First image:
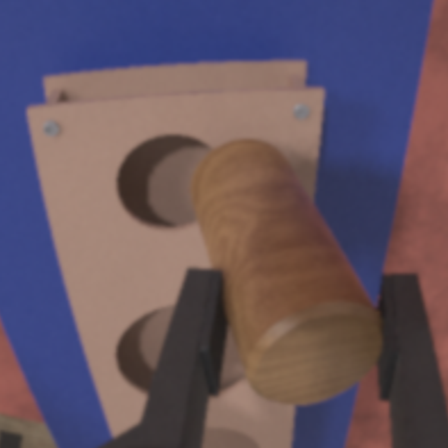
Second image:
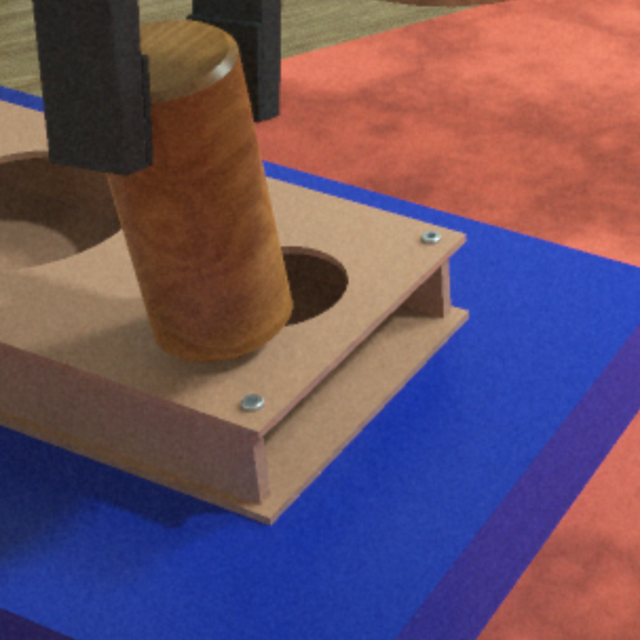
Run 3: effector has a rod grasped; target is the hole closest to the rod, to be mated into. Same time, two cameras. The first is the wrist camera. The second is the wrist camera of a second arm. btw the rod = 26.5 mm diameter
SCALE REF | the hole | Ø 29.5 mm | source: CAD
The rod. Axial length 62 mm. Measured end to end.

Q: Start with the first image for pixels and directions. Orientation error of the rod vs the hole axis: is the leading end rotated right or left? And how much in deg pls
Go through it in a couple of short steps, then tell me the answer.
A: Leading end at (240, 182)
50 mm back along its center line: (299, 316)
If it were straight, that would be at (271, 319)
The difference has a component of 28.6 px right
At about 5.24 px/mm, that's 28.6 / 5.24 = 5.5 mm
Its back end leans asin(5.5 / 50) = 6° that way, so its leading end points left
Answer: left, 6 degrees
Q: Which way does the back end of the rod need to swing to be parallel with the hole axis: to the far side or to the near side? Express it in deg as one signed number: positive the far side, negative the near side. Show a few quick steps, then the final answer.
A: Leading end at (240, 182)
50 mm back along its center line: (299, 316)
If it were straight, that would be at (271, 319)
The difference has a component of 2.3 px to the far side
At about 3.71 px/mm, that's 2.3 / 3.71 = 0.6 mm
Its back end leans asin(0.6 / 50) = 1° that way, so its leading end points to the near side
Answer: -1
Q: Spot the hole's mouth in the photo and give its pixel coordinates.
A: (172, 185)
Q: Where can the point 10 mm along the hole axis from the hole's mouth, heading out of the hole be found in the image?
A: (172, 205)
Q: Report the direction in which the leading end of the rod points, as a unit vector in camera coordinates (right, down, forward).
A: [-0.33, -0.65, 0.68]
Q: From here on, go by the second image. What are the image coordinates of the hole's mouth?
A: (275, 285)
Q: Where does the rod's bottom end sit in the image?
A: (224, 319)
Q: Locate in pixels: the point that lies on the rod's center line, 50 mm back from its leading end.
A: (172, 112)
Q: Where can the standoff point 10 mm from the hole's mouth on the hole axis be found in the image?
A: (270, 246)
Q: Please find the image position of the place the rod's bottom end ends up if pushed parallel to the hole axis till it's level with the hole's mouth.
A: (226, 333)
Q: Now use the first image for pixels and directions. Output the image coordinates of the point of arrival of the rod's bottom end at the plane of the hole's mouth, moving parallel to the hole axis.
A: (238, 175)
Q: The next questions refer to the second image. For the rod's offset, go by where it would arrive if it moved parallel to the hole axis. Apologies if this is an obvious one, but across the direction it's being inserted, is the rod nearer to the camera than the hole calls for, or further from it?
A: nearer
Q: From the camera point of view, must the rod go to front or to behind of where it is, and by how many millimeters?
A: To behind, 14.1 mm
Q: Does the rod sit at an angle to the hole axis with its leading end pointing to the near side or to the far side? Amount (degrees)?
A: far side, 5 degrees
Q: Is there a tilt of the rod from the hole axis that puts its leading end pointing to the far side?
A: yes
